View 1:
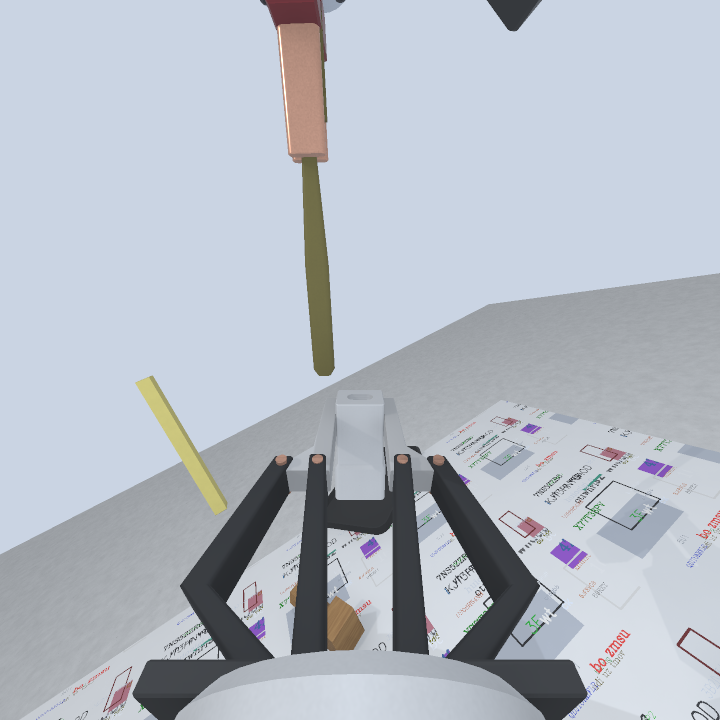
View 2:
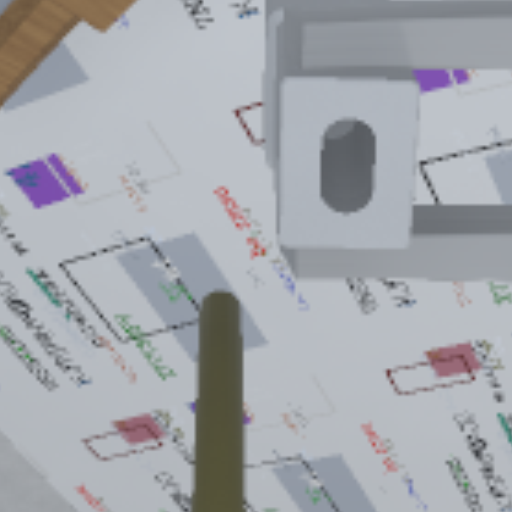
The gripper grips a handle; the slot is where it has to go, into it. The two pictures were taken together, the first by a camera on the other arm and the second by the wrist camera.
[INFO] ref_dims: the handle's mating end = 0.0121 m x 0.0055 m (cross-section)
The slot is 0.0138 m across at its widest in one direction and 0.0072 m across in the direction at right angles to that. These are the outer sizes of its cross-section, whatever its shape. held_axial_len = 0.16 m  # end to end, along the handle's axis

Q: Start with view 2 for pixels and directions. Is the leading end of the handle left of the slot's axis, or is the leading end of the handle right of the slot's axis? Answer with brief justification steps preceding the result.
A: Leading end at (221, 317), slot at (347, 166)
Gap along the axis ≈ 6.1 mm
Pushed straight in, it lands at (222, 299)
Its miss has a component of 132.4 px left
Scale that way ≈ 7.32 px/mm
Offset = 132.4 / 7.32 = 18.1 mm
Final answer: Left

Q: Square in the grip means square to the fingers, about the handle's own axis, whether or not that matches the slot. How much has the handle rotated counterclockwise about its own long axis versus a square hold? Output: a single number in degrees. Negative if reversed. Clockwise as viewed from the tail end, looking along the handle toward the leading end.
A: 3

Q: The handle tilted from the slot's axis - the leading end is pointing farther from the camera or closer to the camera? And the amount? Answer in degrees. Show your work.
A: If it were straight, the handle would be seen about 25° from end-on
It's seen about 27° from end-on
Its tail end leans 27 - 25 = 2° farther from the camera, so its leading end points closer to the camera
Final answer: Closer, 2°

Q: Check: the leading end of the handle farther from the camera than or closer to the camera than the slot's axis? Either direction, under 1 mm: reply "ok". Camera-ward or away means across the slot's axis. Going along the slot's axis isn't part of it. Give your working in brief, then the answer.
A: View 2: leading end at (221, 317), slot at (347, 166)
View 1: leading end at (324, 374), slot at (359, 396)
Let g be the gap along the axis, d the offset away from view 2's camera, and s the offset to the right in view 2
s ≈ -18.1 mm
In view 2 it looks 17.3 mm out along the axis: 0.32 g + 0.94 d + 0.14 s = 17.3
In view 1 it looks 12.6 mm out along the axis: 0.9 g - 0.03 d - 0.43 s = 12.6
Solving: g = 6.0 mm, d = 19.1 mm
Final answer: Farther
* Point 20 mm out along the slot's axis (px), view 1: (359, 361)
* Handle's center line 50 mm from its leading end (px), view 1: (318, 286)
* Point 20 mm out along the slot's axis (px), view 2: (358, 218)
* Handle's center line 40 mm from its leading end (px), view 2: (220, 476)
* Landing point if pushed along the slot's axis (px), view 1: (325, 384)
